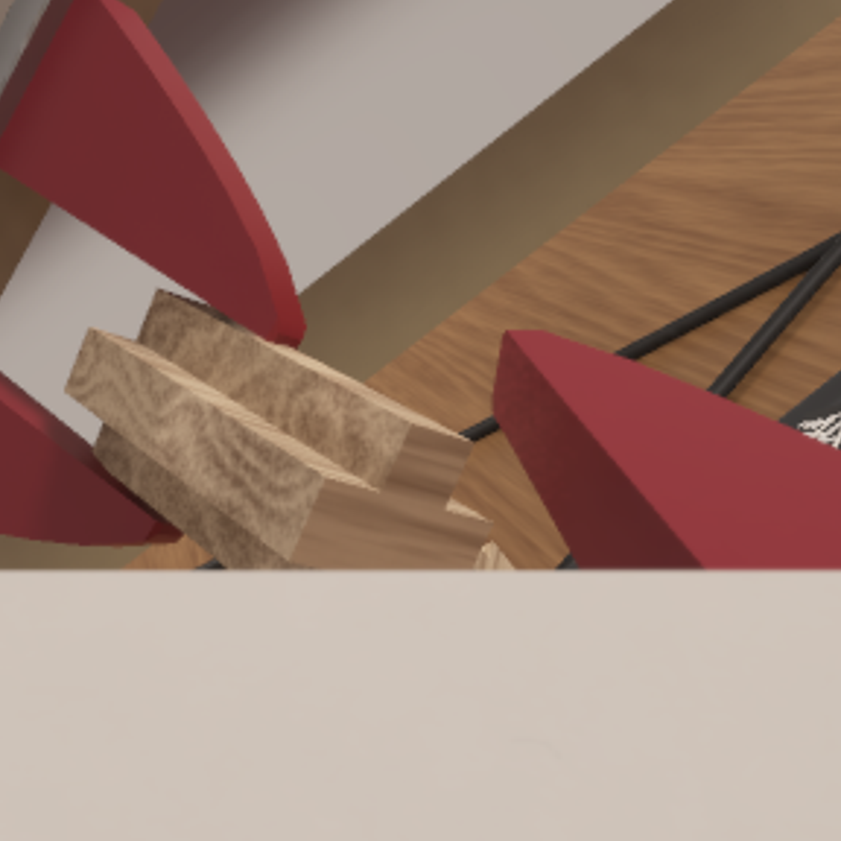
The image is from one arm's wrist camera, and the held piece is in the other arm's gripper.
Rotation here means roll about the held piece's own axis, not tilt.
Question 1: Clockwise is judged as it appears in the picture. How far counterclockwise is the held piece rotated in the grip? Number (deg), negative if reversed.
5

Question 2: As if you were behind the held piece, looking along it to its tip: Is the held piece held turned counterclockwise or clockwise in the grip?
Clockwise

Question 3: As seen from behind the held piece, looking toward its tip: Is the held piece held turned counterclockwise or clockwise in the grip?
Clockwise

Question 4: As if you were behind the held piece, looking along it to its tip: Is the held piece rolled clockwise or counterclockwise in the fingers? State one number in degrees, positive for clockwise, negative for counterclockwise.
5

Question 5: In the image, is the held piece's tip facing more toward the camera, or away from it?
Toward
